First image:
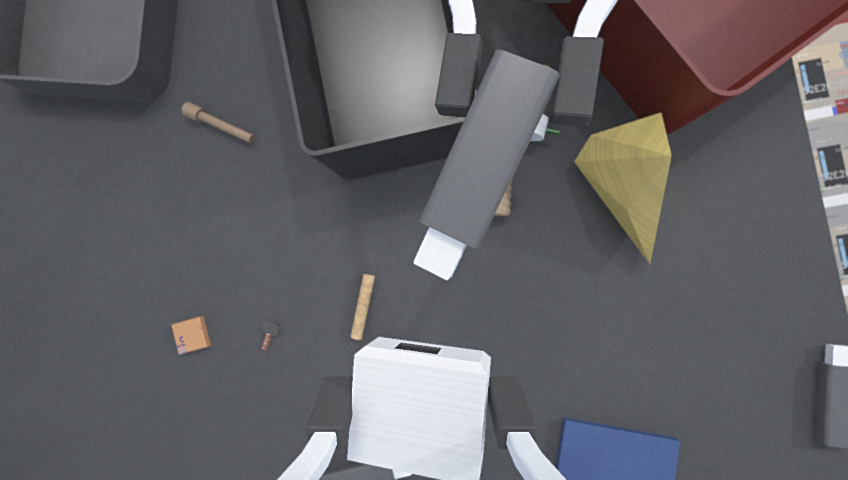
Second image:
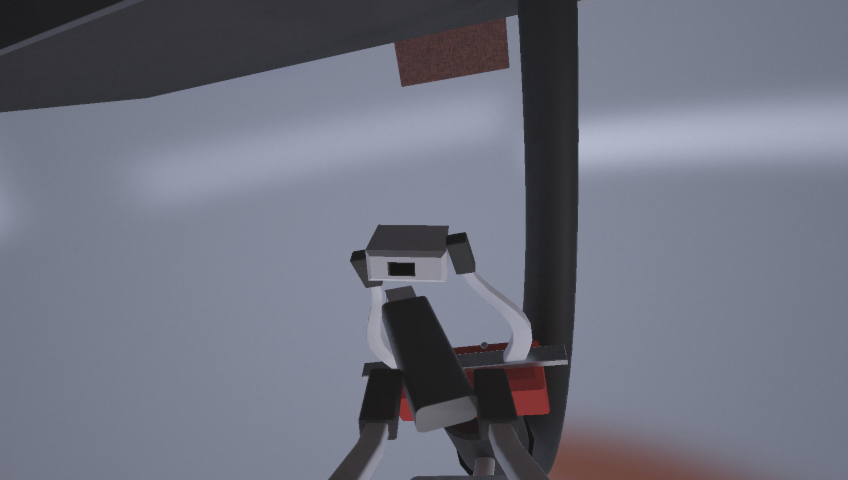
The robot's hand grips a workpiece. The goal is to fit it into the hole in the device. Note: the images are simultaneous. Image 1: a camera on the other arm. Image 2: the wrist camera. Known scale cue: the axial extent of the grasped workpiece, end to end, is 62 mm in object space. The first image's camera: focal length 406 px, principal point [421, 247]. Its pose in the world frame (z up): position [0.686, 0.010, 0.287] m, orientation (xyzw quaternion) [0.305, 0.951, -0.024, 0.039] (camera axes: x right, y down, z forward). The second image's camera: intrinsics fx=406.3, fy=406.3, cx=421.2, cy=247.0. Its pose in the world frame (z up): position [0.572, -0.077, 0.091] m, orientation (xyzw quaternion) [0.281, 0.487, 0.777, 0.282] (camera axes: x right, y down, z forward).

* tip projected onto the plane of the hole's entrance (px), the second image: [405, 266]
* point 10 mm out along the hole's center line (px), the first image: [420, 314]
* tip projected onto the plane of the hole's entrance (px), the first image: [426, 347]
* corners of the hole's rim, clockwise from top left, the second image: [388, 263], [413, 263], [414, 275], [389, 274]
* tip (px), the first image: [432, 270]

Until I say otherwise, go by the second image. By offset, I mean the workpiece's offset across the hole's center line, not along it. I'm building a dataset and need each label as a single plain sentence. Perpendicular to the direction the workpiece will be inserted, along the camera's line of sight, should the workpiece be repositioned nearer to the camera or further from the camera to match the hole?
It should be repositioned further from the camera.

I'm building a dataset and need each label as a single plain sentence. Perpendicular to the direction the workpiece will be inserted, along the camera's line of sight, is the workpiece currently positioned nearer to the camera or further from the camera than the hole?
It is positioned nearer to the camera.
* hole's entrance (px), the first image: [418, 348]
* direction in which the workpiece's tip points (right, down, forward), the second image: [-0.27, -0.45, 0.85]
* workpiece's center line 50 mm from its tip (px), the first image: [507, 108]
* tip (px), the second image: [398, 293]
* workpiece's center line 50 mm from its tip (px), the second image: [434, 383]

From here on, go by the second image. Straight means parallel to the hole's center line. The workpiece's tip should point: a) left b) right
b
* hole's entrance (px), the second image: [401, 269]

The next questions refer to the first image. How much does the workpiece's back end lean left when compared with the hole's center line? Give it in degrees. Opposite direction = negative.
-20

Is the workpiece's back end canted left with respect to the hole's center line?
no
